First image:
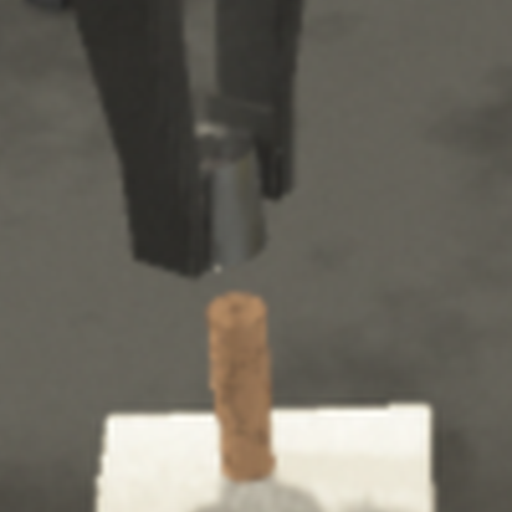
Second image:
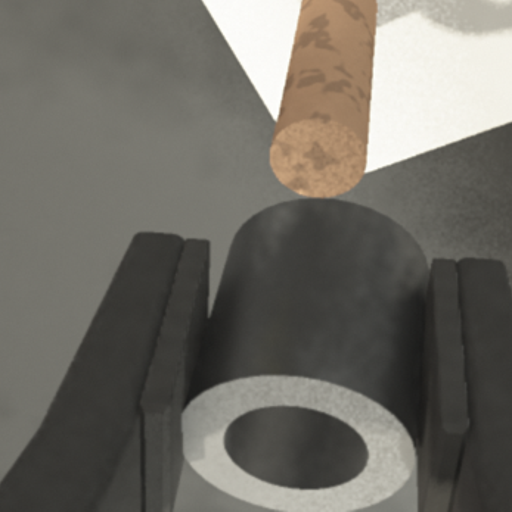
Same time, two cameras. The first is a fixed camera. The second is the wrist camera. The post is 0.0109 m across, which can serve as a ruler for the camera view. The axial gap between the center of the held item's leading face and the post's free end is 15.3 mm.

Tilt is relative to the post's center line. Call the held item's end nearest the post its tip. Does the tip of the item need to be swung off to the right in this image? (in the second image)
No.

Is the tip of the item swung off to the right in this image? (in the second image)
Yes.

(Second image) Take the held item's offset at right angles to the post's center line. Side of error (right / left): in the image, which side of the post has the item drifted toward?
Right

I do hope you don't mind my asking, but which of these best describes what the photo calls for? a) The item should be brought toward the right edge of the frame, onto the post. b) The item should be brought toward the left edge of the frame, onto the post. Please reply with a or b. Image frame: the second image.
b

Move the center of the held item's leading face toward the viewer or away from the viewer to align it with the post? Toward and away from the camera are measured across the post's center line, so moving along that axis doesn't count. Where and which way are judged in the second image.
Toward

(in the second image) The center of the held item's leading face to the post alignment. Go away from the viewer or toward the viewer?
Toward

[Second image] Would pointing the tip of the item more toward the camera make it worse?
Yes

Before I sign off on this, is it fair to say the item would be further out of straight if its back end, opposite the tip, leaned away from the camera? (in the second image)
Yes
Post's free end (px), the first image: x=236, y=310
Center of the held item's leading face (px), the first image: x=214, y=246
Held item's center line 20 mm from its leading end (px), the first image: x=200, y=150
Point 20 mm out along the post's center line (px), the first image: x=229, y=221
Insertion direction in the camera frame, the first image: [0.02, 0.86, 0.51]
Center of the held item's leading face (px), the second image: x=329, y=268
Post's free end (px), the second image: x=318, y=159
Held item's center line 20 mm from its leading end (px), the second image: x=296, y=446
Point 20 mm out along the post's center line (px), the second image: x=301, y=283
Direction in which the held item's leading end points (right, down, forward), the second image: [0.07, -0.60, 0.80]
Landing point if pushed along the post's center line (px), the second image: x=339, y=176
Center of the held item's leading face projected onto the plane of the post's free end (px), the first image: x=219, y=314
